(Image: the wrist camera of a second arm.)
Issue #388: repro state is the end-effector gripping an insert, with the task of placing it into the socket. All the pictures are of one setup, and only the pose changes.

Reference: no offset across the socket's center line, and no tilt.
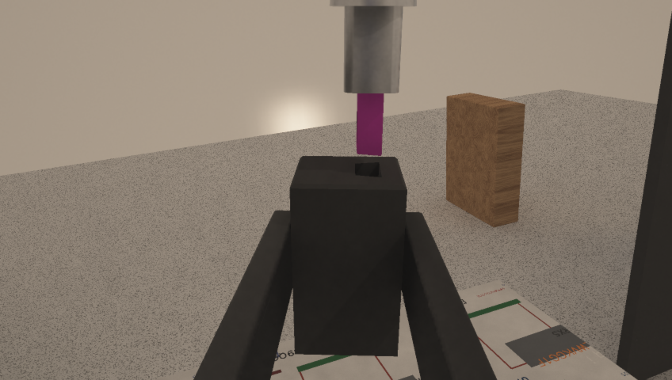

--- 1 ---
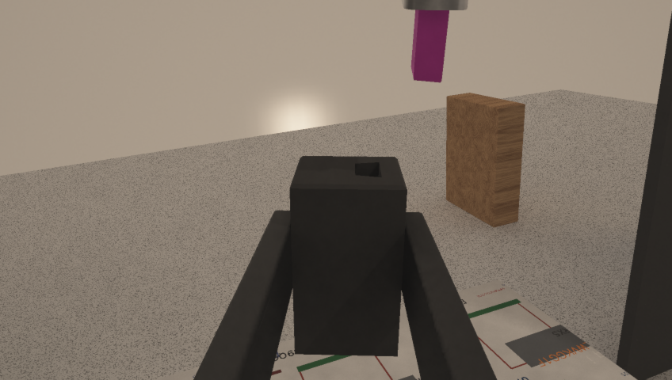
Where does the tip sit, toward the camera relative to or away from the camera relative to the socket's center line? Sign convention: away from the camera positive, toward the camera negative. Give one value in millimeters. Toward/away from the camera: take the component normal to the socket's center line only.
-3.5
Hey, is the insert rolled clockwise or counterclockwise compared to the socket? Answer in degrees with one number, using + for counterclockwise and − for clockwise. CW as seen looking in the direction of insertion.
-3
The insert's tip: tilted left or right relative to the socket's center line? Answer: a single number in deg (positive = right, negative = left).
-1
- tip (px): (425, 74)
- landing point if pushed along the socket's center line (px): (418, 176)

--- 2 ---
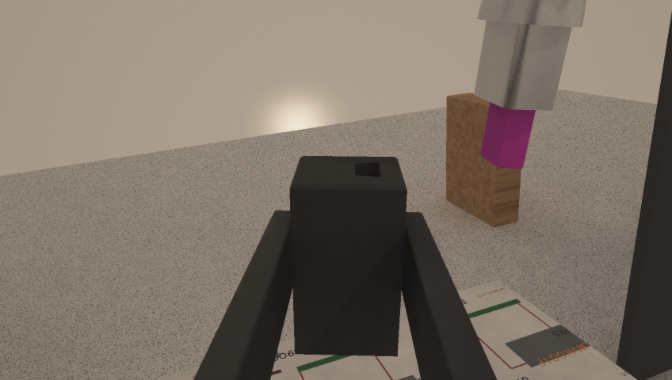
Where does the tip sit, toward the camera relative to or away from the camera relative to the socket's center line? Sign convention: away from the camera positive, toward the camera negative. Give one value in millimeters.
7.4
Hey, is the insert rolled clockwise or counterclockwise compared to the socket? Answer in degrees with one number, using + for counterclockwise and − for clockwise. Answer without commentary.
13
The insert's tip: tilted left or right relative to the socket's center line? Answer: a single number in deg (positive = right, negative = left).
-4
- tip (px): (499, 161)
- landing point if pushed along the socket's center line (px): (498, 168)

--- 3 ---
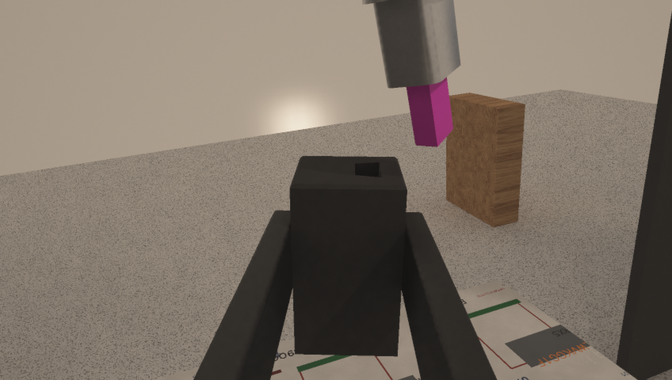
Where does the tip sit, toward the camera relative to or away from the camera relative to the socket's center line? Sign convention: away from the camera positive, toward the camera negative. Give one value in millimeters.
-1.1
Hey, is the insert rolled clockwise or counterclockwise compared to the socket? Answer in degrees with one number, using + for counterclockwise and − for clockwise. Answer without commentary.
-28
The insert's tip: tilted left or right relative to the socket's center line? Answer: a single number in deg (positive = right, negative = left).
12
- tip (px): (433, 138)
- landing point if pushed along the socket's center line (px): (431, 173)

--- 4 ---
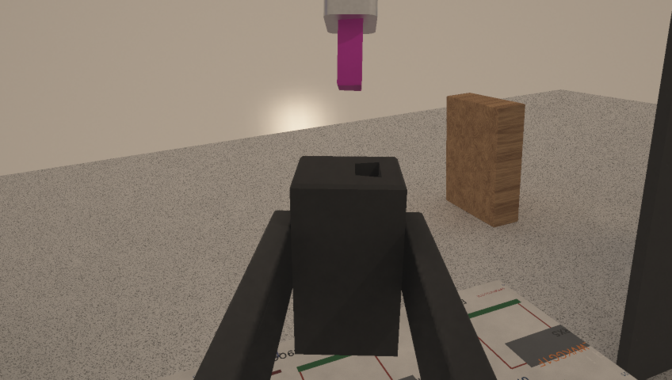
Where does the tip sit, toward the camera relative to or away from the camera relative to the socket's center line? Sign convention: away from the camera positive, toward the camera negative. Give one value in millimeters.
4.1
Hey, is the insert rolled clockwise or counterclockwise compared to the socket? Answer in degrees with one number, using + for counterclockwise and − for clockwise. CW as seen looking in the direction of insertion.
-1
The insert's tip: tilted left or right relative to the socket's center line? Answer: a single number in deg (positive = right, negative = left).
0
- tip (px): (349, 88)
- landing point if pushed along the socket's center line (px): (348, 163)
